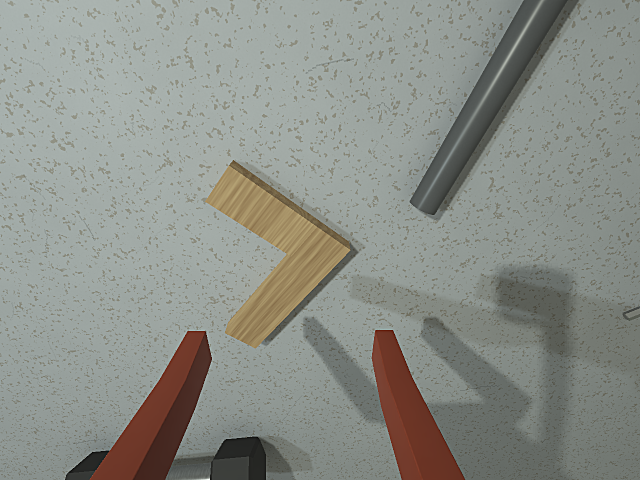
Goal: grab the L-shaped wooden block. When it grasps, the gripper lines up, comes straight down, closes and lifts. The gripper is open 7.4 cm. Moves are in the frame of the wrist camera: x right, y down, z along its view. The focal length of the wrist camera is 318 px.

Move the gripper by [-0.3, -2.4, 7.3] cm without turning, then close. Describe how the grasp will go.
It's held firmly, and lifts cleanly.

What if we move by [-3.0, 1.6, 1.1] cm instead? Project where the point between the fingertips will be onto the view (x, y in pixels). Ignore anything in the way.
[232, 371]

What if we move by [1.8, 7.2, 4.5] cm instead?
[329, 441]

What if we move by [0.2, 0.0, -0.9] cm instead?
[295, 351]

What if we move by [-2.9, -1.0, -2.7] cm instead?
[207, 340]
